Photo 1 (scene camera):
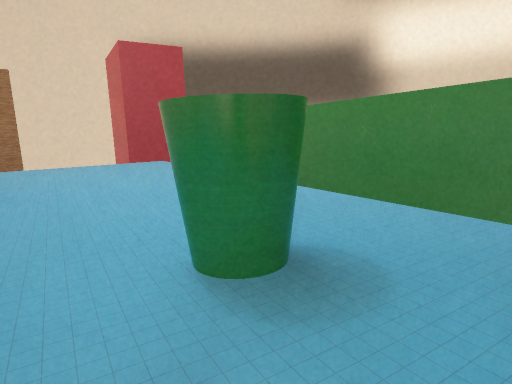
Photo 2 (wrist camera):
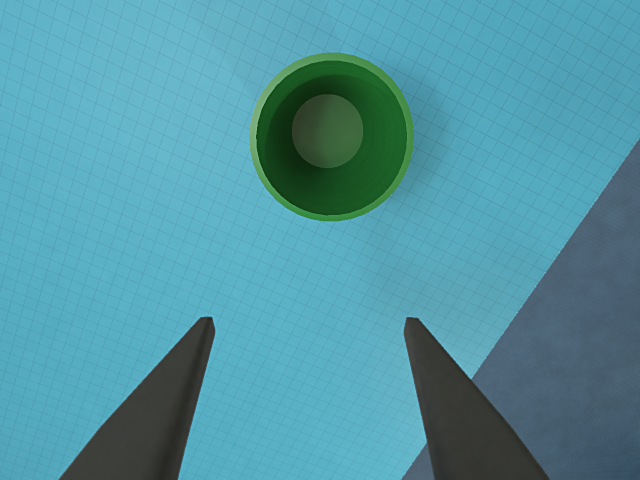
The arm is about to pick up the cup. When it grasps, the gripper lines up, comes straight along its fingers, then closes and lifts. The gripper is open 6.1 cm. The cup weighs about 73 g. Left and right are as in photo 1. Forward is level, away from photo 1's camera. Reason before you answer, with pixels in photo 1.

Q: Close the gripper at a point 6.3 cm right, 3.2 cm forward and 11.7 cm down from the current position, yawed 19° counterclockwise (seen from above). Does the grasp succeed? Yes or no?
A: Open fingertips: [232, 141] and [338, 138]
Their height above the table: 7.2 cm
Way in: clear.
The fingers overlap it by 2.5 cm from their tips.
Width at the pads: 0.4 cm
Once gripped, the pads press on it about 5° from head-on.
Weight: about 73 g
Center of mass: [237, 188]
The pads can hold that.
Answer: Yes
